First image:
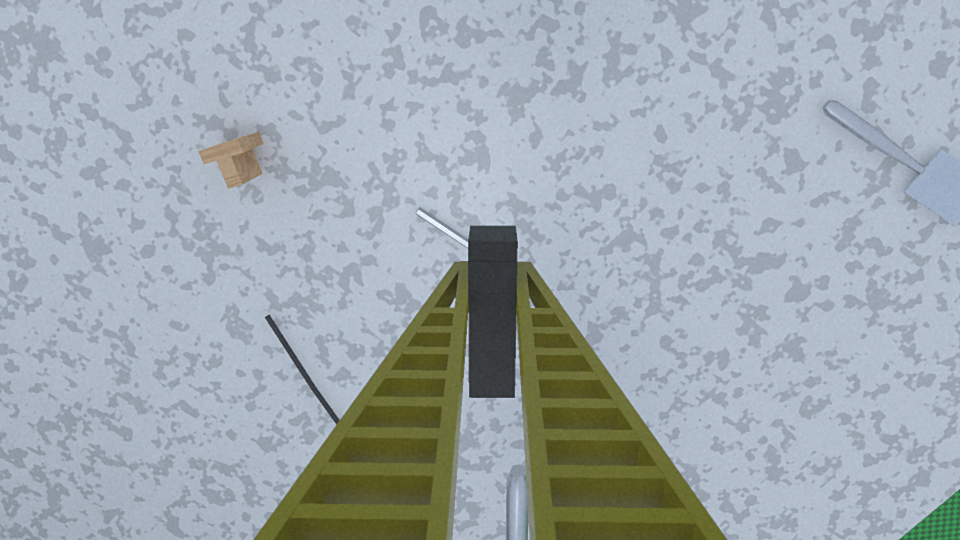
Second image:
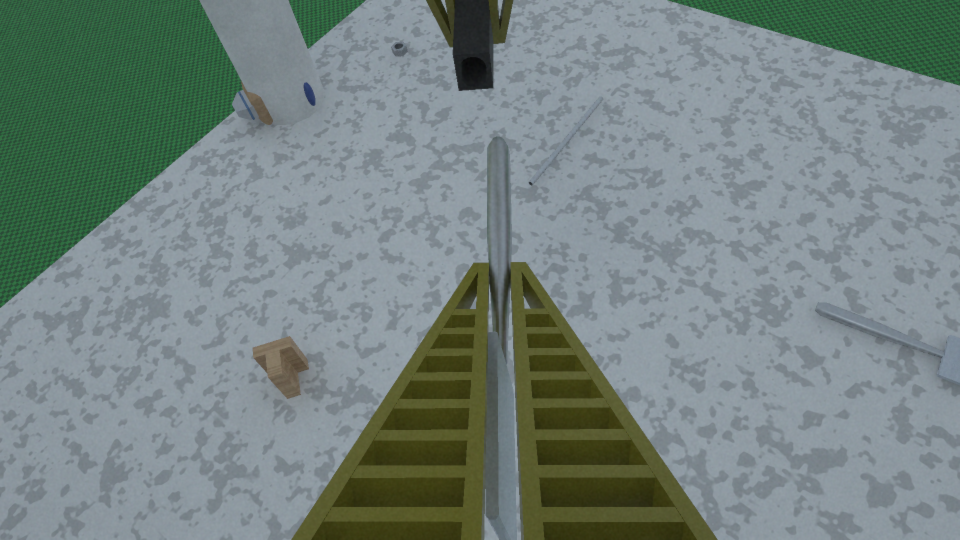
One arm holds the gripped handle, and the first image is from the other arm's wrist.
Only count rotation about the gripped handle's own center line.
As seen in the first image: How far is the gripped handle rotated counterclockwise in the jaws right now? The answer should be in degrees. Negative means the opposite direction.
-7
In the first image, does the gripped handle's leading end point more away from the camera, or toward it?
toward
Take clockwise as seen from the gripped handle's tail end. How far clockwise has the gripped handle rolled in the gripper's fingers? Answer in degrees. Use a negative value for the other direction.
-7
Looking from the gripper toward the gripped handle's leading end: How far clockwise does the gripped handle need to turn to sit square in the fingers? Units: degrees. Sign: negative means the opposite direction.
+7
